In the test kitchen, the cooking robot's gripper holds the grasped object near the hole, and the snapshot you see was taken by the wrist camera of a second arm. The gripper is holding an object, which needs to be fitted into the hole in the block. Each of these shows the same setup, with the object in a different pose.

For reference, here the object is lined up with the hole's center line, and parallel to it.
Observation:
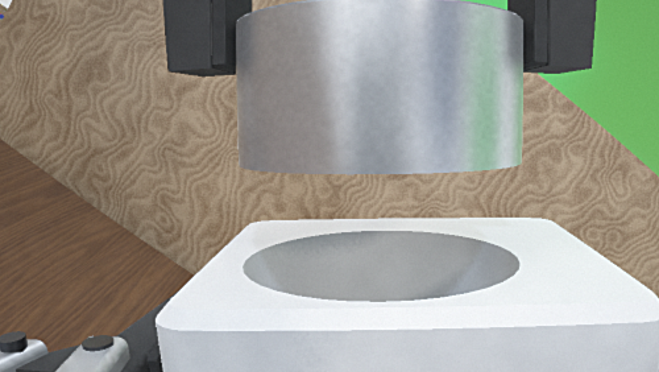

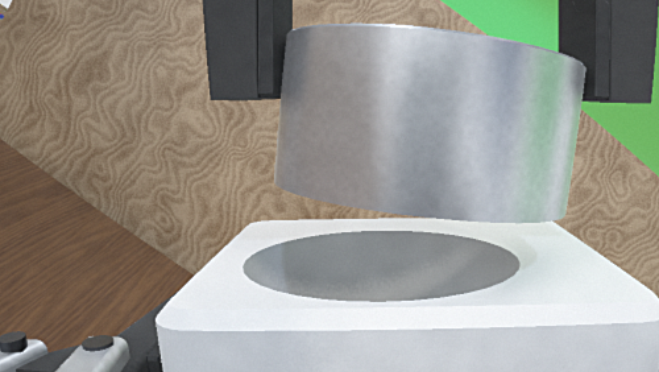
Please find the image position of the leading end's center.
(420, 191)

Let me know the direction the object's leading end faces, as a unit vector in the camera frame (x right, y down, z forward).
[-0.11, 0.96, 0.27]
